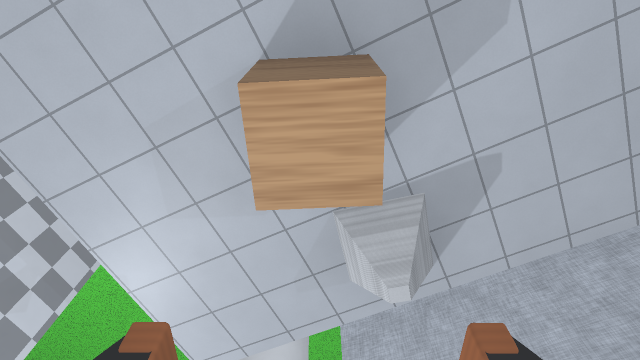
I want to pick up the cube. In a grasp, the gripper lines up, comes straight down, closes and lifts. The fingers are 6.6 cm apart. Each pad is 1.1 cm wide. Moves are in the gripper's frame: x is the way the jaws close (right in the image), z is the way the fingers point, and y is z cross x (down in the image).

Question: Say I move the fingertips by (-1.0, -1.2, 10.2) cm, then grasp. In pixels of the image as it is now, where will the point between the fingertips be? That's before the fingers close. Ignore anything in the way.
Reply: (297, 138)

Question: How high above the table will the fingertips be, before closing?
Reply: 4.2 cm

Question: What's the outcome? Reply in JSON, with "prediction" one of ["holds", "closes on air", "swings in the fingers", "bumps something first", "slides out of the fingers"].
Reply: {"prediction": "bumps something first"}
